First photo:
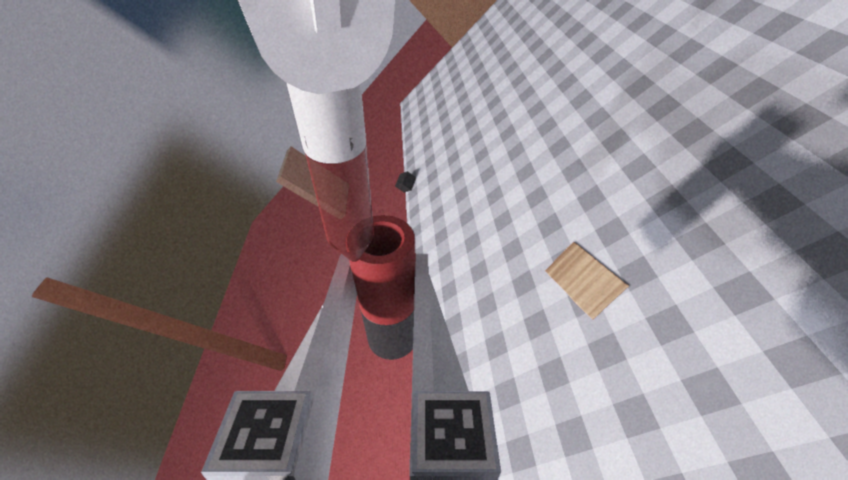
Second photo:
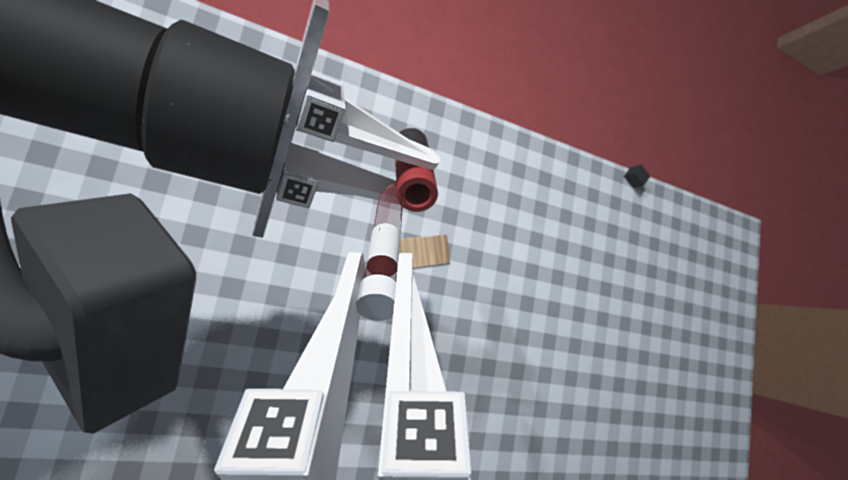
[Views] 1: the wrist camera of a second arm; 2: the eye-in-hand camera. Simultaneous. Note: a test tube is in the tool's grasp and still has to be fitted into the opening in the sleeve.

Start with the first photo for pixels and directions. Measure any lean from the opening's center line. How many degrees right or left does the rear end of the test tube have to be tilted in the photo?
2° left.
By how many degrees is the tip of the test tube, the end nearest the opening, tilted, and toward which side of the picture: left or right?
2° to the left
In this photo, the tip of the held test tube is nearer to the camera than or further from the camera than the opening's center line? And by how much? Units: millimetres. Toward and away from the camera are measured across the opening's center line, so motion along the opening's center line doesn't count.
Nearer, 15.1 mm
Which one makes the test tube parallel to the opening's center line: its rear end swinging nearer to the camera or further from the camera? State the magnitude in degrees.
Further, 5°
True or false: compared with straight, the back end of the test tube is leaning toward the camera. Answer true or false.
true
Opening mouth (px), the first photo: (380, 238)
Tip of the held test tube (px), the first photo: (354, 257)
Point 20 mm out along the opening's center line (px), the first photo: (374, 188)
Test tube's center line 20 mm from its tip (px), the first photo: (345, 205)
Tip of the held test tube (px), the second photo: (392, 187)
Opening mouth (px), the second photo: (417, 195)
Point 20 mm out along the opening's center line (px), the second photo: (420, 217)
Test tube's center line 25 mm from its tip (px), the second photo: (388, 217)
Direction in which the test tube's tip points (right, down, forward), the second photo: [0.00, -0.64, 0.77]
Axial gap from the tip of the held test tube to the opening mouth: 10.0 mm
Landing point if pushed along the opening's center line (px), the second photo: (392, 176)
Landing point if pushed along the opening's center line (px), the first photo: (359, 280)
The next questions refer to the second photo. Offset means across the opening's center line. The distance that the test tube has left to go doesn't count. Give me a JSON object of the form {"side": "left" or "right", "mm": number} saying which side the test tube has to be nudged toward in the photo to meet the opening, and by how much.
{"side": "right", "mm": 12.2}
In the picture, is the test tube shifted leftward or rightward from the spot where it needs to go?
It's shifted leftward.
